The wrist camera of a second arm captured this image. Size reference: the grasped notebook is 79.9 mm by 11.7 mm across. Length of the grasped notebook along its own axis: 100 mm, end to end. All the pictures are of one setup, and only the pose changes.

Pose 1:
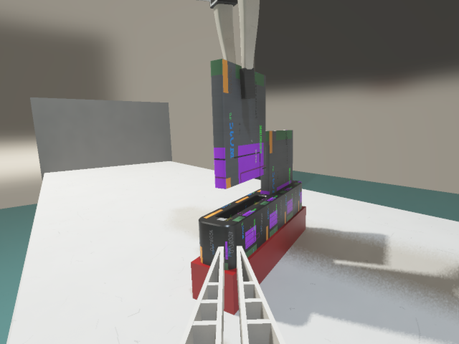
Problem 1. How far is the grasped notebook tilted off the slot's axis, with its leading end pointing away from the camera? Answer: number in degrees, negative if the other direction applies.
+0.3

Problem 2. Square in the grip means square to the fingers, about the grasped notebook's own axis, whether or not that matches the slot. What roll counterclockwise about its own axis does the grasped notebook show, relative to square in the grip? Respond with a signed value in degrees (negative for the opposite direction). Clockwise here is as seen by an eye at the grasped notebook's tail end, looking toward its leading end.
+31.7

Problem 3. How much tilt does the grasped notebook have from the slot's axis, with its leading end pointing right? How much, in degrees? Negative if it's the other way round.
-0.2

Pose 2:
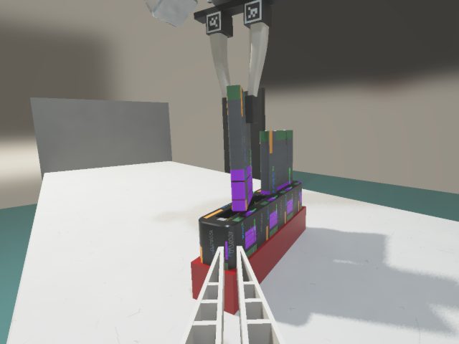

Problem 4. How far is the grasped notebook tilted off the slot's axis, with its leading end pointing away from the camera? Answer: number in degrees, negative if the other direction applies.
-4.8

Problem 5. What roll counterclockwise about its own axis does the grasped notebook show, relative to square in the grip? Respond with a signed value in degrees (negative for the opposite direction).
+21.8

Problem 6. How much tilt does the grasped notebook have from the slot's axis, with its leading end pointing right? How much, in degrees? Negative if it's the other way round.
+1.3

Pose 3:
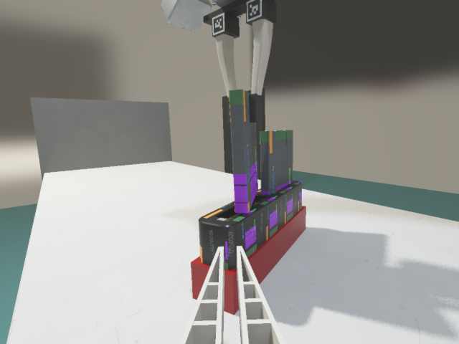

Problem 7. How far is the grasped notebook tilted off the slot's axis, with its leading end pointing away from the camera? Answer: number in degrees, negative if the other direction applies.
+2.0

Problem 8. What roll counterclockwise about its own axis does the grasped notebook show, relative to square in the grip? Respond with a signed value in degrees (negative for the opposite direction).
+30.6

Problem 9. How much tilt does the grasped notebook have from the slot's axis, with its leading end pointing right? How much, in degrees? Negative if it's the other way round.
+1.2

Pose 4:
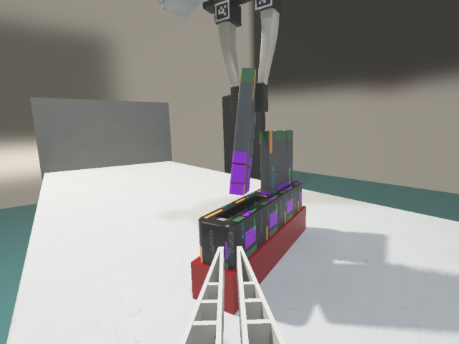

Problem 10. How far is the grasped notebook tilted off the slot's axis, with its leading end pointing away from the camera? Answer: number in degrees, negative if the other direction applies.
-10.3

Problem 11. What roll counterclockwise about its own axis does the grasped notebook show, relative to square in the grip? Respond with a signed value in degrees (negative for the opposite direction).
+24.3

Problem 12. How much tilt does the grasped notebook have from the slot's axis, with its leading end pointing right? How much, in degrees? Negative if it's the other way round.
-6.8

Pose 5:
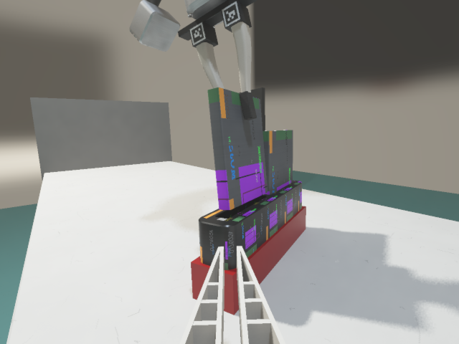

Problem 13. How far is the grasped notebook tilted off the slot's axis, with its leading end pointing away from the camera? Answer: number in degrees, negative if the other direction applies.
-4.0

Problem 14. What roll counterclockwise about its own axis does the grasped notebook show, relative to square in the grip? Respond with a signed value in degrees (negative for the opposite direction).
+0.3

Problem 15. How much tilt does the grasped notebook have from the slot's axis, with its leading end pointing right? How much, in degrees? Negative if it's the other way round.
+3.7

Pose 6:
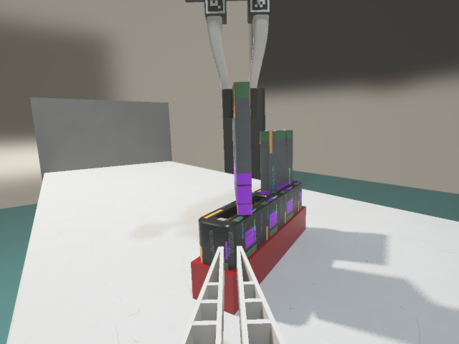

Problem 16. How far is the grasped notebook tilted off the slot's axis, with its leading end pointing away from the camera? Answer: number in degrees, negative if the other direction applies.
+3.4

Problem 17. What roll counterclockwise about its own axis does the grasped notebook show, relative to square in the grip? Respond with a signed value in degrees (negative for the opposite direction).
+1.1

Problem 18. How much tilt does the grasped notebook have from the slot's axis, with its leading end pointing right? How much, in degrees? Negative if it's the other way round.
+0.1

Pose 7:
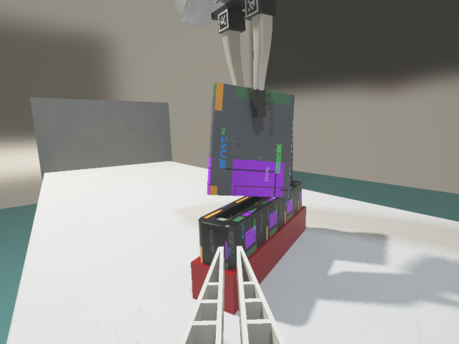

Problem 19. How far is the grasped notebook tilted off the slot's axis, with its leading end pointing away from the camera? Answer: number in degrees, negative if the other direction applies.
-8.5

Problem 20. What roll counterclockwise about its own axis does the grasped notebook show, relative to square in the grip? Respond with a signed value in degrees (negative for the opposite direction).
-20.1

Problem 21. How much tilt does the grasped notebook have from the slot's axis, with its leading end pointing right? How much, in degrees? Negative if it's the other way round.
-4.7

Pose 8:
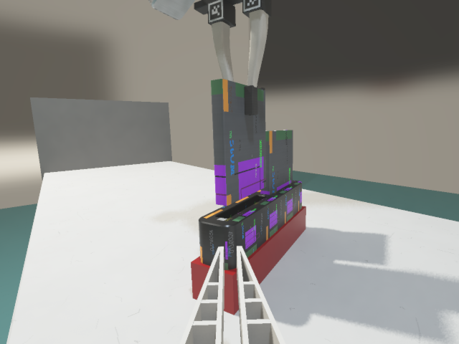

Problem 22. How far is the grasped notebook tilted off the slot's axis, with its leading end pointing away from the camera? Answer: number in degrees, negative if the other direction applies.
0.0

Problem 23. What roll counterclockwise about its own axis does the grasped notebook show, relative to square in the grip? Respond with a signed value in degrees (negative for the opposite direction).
0.0

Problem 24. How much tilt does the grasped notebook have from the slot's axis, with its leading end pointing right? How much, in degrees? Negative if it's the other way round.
0.0
